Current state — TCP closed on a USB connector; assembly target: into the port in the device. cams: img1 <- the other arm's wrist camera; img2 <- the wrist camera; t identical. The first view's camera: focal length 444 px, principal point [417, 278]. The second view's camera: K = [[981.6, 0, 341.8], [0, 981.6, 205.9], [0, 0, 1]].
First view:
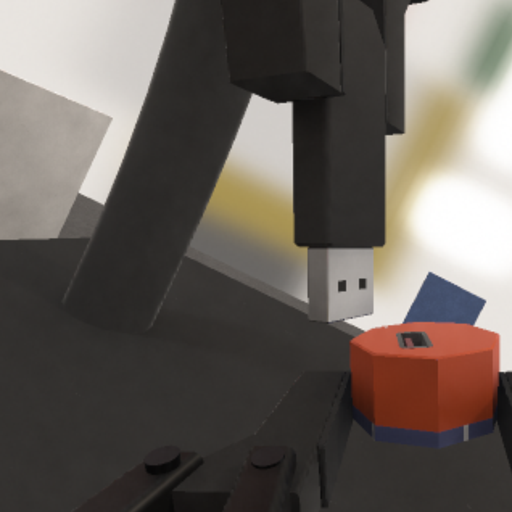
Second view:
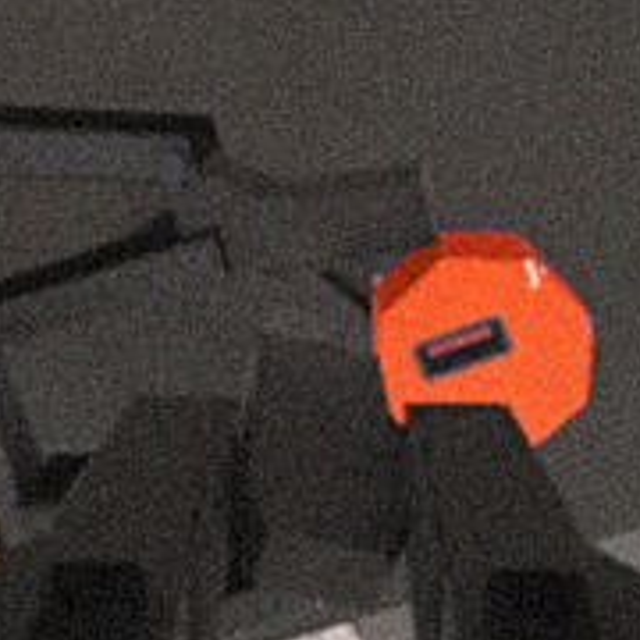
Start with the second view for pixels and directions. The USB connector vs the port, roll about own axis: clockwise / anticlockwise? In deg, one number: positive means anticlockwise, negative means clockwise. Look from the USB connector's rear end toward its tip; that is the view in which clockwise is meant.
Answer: -37.6
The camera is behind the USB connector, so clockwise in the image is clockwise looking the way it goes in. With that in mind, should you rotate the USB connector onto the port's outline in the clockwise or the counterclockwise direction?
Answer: Rotate it in the counterclockwise direction.
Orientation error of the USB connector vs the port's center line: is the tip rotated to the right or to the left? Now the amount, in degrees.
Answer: Left, 2.0 degrees
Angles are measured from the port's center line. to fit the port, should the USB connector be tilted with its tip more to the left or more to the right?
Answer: right
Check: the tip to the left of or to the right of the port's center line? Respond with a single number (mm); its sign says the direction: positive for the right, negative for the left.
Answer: -20
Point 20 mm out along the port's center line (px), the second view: [482, 411]
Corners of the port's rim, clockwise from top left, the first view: [400, 333], [421, 332], [428, 346], [404, 347]
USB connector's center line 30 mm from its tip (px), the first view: [341, 138]
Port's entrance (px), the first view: [413, 339]
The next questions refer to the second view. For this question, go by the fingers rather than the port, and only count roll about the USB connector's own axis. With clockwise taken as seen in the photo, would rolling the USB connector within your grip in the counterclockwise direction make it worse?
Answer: No
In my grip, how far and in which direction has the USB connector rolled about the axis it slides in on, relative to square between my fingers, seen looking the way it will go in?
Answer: 14.4° clockwise
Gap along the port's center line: 9 mm
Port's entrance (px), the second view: [462, 348]
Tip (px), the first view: [342, 317]
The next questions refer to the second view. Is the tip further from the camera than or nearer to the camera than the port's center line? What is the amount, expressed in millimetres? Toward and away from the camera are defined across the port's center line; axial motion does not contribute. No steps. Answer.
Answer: Nearer, 9 mm
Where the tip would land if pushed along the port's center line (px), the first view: [344, 367]
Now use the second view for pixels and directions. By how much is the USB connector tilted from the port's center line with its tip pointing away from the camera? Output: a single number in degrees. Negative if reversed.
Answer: -1.4
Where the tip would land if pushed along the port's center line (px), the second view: [313, 308]
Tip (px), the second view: [311, 330]
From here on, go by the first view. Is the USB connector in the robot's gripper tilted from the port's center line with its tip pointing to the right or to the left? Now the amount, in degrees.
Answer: Left, 1.8 degrees
